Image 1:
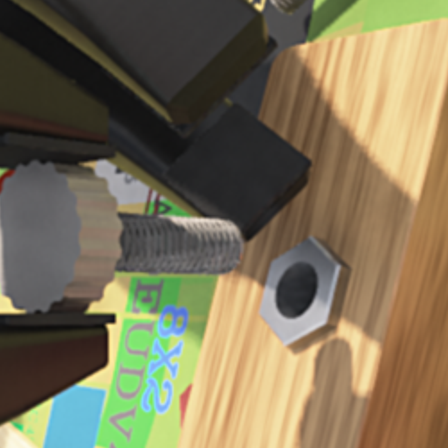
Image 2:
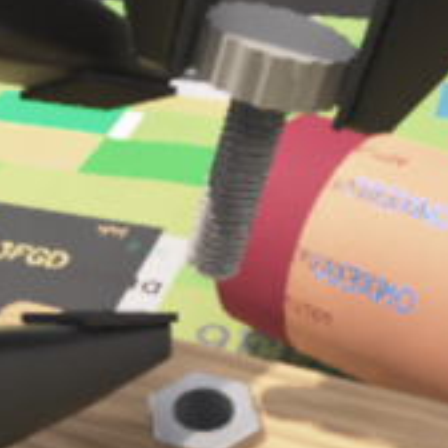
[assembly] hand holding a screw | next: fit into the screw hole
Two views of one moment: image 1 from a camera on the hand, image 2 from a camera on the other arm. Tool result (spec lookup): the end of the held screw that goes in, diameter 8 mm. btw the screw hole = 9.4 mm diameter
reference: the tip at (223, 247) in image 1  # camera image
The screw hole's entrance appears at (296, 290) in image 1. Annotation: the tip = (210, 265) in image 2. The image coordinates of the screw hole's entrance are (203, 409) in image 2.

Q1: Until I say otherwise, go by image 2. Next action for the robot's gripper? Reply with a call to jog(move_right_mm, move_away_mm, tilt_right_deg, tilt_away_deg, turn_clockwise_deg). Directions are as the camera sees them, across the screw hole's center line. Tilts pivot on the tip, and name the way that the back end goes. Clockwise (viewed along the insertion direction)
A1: jog(-1.3, -7.2, -15, -4, 0)

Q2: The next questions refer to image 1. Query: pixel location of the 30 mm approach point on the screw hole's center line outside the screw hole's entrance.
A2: (146, 240)

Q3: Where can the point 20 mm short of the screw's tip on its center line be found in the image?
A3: (119, 242)

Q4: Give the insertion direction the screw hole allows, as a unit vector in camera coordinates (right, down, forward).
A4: [0.84, 0.21, 0.50]

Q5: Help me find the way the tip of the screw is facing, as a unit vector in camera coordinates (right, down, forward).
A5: [0.79, -0.02, 0.62]

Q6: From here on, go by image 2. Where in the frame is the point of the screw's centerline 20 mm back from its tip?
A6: (249, 138)

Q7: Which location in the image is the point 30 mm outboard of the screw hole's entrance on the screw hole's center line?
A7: (201, 245)

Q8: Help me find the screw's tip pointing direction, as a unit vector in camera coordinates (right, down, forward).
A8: [-0.20, 0.80, 0.57]

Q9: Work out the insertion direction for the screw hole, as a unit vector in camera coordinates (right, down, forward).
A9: [0.07, 0.78, 0.62]

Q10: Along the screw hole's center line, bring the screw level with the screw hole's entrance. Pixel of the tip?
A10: (211, 376)

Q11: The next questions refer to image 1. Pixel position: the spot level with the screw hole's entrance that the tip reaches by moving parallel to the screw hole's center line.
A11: (330, 284)

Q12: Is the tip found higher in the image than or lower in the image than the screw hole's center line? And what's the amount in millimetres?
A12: 3 mm higher

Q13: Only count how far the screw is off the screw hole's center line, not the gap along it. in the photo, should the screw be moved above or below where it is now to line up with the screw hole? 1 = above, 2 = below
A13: 2

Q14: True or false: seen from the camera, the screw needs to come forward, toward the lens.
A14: False

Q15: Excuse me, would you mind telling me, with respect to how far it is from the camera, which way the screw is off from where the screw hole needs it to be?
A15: Too near the camera
